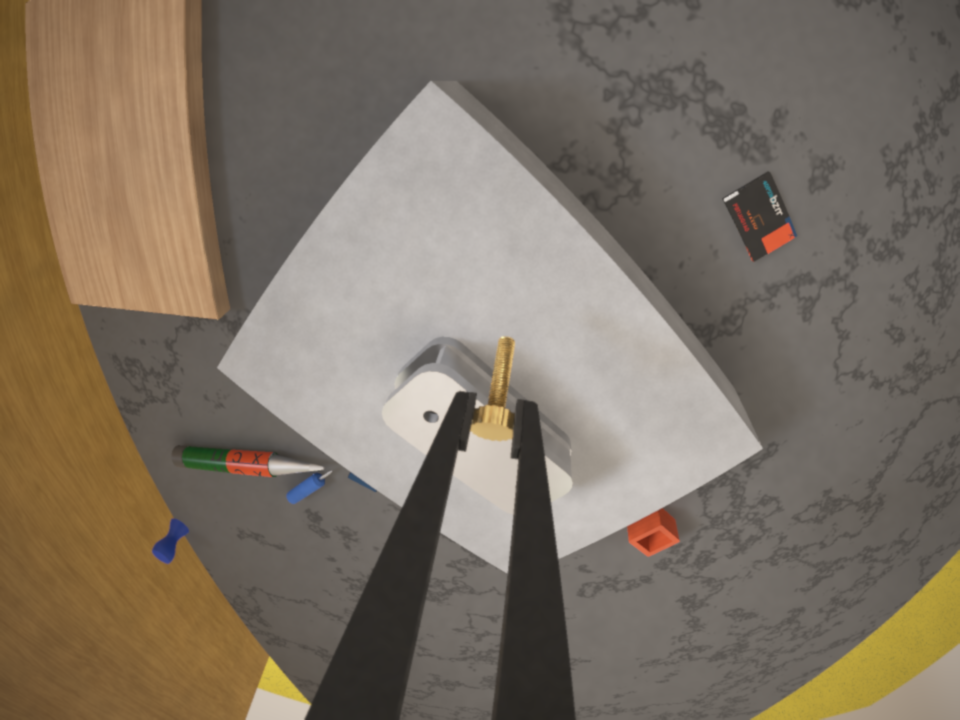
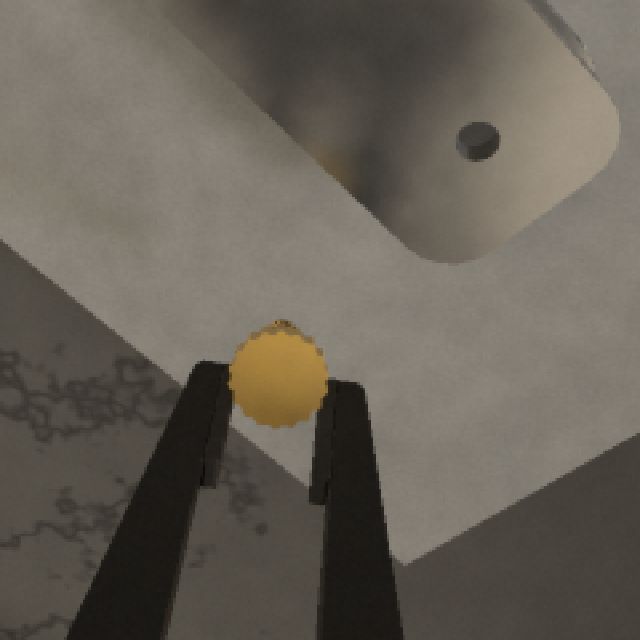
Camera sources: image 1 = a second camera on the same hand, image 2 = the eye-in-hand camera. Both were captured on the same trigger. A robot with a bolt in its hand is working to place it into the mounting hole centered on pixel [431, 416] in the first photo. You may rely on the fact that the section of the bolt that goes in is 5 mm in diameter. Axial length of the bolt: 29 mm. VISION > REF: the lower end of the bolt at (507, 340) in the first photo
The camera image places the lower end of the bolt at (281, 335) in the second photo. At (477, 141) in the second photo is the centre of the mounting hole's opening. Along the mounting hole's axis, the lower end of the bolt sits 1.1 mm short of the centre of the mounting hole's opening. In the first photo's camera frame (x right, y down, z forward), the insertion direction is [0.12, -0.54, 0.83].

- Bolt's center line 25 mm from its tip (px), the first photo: (494, 418)
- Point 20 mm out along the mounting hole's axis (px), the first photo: (418, 458)
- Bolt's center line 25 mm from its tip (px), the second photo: (279, 372)
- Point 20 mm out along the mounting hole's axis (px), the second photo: (491, 214)
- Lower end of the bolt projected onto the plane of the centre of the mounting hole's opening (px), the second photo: (282, 331)
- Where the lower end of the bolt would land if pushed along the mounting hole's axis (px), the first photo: (507, 338)
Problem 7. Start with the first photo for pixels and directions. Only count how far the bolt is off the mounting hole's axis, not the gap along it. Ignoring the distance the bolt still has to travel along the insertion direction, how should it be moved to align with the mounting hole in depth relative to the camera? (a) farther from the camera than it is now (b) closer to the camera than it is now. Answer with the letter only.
a
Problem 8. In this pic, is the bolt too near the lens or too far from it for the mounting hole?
Too near
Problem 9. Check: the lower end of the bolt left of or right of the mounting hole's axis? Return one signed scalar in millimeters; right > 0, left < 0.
17.4
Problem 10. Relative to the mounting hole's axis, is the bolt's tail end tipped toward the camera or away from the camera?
Away
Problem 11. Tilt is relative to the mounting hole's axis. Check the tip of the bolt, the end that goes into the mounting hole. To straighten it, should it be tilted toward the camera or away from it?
Away from it
